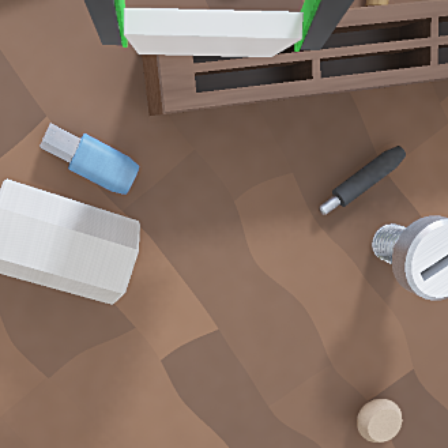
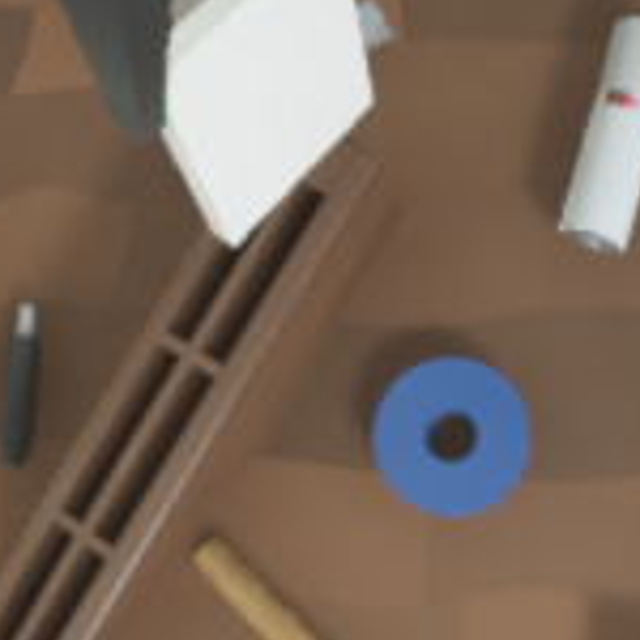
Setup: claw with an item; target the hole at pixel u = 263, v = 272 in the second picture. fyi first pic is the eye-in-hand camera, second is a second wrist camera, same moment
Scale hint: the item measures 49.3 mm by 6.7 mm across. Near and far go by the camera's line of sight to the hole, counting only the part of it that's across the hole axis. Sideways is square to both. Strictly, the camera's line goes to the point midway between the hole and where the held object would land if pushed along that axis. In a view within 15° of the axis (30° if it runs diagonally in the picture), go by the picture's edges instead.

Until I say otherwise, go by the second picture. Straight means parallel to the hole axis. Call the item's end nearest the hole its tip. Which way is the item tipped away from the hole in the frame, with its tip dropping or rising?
dropping

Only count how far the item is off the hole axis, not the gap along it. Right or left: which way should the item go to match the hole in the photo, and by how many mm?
Left, 13.7 mm

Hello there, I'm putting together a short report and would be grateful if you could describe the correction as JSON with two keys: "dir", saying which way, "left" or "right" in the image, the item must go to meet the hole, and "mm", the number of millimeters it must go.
{"dir": "left", "mm": 13.7}

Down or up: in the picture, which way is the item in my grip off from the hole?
up

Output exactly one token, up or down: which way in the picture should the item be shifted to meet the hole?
down

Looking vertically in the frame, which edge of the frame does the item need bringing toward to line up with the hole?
The bottom edge

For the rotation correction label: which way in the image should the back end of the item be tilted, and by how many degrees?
Left, 6.1°

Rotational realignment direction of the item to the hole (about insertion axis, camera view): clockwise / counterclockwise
counterclockwise

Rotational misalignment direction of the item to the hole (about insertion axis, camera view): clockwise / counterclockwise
clockwise
